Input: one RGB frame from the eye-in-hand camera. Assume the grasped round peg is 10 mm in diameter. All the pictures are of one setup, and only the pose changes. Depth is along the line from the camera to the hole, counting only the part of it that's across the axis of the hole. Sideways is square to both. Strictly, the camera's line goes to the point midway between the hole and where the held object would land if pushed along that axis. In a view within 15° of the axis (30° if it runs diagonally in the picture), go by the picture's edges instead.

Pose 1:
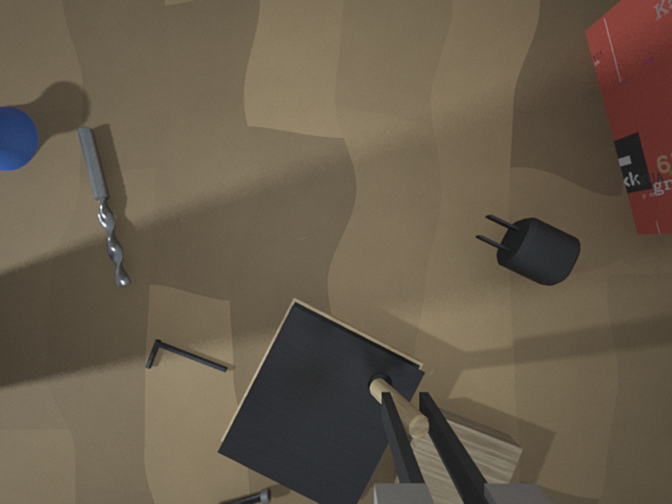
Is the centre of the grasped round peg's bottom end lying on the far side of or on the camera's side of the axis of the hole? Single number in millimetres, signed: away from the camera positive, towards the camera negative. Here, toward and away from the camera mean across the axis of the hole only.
-1

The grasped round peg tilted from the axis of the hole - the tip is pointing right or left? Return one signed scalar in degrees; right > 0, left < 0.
-16.6

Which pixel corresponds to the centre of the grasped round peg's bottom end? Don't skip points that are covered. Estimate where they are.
[377, 386]

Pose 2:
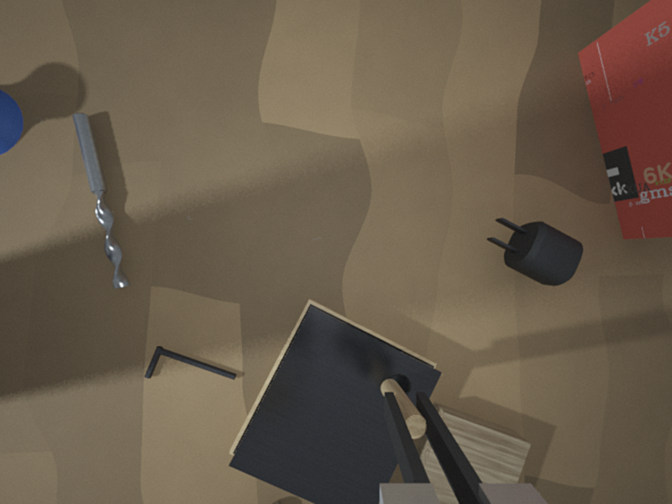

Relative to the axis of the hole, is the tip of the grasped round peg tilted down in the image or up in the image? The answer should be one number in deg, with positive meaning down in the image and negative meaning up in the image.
1.1

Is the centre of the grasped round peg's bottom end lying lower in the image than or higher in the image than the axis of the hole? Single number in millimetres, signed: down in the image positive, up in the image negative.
0

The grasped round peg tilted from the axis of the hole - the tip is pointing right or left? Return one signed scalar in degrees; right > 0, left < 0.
0.9

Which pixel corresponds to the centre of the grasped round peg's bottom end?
[389, 387]

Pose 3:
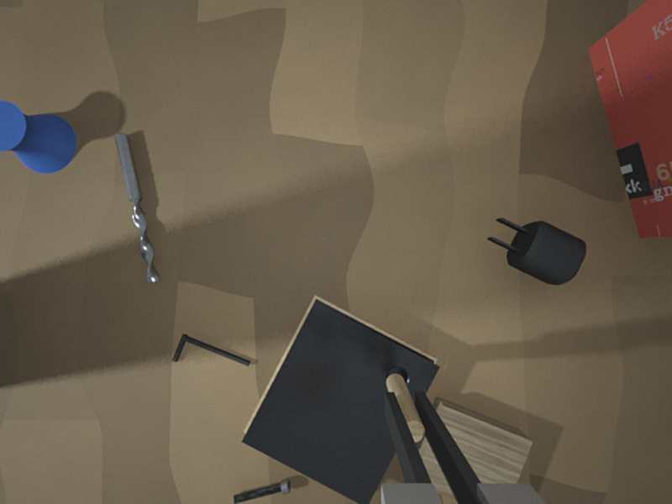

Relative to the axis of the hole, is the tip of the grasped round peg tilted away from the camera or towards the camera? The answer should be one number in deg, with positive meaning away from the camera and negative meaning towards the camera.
-5.6

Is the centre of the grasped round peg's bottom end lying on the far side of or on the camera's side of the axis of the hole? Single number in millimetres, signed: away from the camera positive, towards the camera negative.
-4

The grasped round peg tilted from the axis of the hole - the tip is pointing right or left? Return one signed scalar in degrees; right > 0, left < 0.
2.8

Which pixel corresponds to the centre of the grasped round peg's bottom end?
[394, 381]

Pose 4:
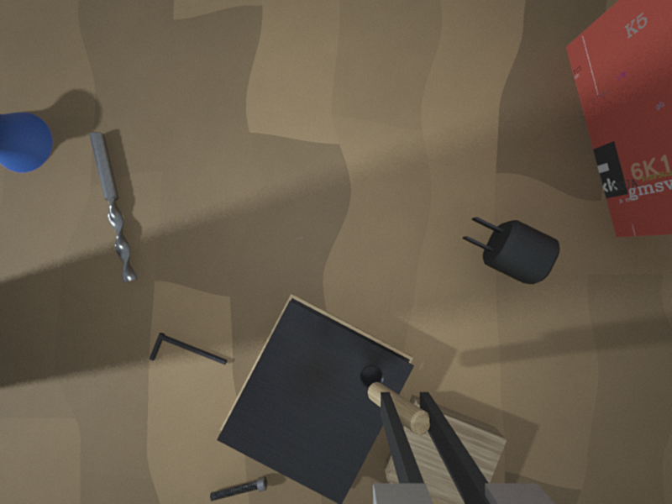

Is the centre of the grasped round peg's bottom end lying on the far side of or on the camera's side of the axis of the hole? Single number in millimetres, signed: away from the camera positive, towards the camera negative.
2

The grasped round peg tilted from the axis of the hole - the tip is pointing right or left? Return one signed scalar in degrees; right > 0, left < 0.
-20.4

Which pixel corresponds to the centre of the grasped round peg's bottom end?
[375, 391]

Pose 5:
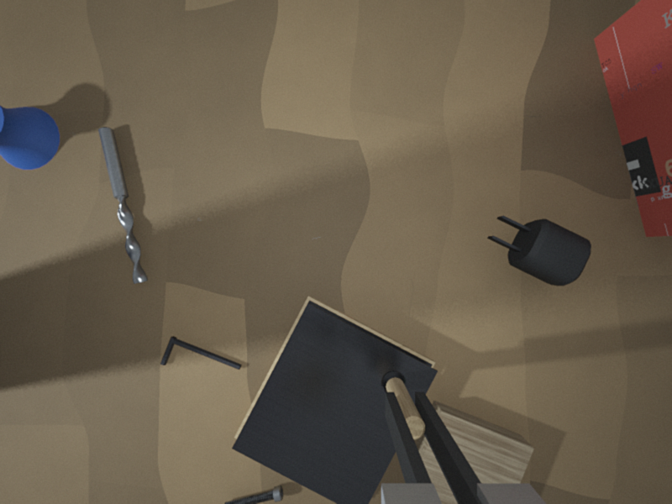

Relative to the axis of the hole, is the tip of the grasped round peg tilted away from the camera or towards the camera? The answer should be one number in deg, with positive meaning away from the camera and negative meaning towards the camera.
0.0

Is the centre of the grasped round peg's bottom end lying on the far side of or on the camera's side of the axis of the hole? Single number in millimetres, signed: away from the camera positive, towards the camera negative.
0

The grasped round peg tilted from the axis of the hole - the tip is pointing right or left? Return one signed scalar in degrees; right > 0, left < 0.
0.0

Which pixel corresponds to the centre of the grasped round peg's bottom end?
[394, 385]

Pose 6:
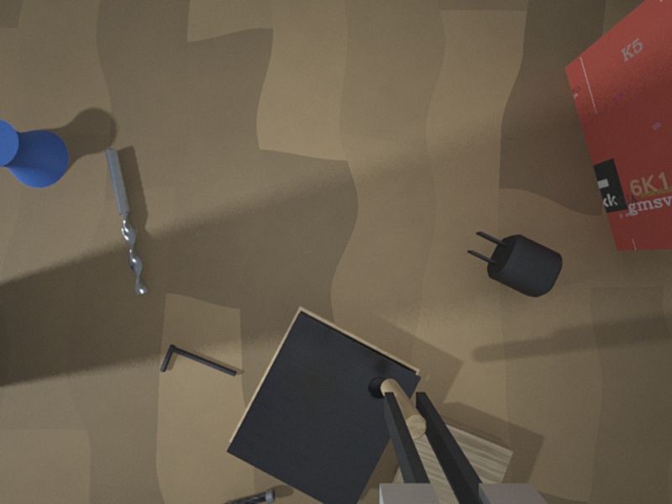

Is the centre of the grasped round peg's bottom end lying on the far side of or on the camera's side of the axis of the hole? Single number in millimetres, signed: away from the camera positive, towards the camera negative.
-5

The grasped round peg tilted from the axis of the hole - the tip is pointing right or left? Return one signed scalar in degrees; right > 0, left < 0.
-5.0

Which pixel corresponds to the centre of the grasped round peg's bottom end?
[389, 387]

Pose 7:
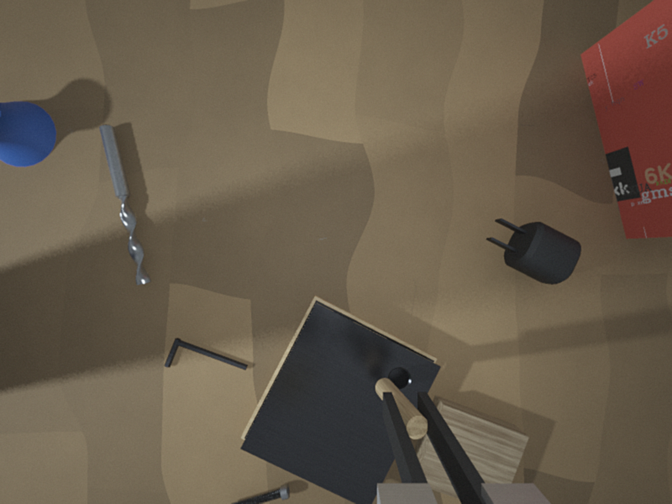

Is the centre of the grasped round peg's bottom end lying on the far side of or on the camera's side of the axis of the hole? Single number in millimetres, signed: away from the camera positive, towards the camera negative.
-6

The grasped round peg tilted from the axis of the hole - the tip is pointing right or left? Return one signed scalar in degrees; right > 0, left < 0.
-6.4

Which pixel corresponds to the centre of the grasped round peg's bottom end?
[383, 386]

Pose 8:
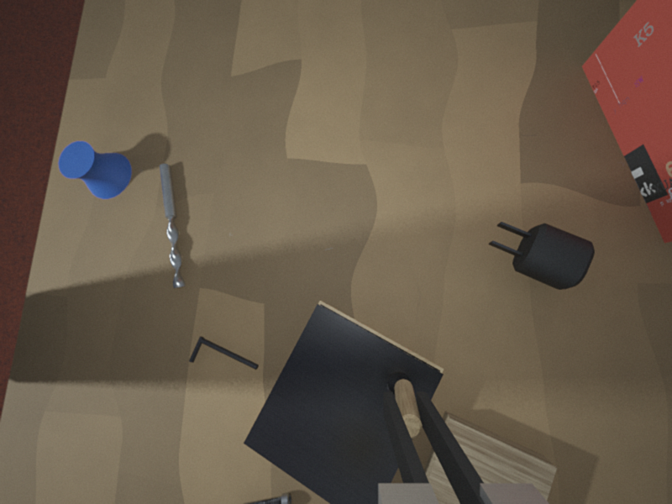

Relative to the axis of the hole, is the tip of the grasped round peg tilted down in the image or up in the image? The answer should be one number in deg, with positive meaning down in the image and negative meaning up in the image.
-7.4

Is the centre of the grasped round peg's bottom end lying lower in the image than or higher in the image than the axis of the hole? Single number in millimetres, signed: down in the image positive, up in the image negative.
0

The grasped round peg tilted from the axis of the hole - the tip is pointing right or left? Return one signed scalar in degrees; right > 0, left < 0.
0.3

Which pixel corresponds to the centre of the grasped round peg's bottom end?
[403, 387]
